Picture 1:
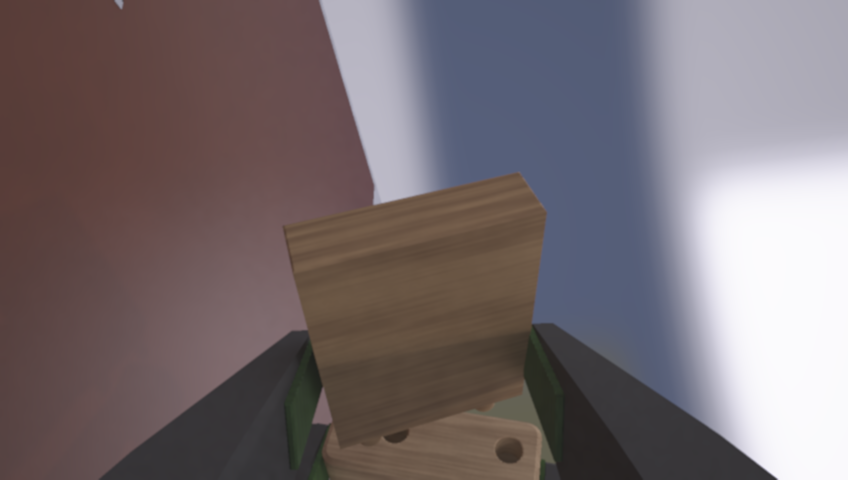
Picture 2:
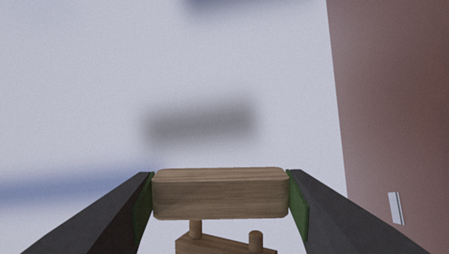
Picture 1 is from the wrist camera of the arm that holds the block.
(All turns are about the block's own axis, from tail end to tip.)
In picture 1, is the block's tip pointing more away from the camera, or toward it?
Away
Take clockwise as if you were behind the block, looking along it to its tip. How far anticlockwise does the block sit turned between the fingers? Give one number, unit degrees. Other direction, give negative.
16
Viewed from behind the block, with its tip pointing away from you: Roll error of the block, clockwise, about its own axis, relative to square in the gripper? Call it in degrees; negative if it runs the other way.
-16
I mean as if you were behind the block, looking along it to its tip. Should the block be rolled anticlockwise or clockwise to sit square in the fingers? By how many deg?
16° clockwise
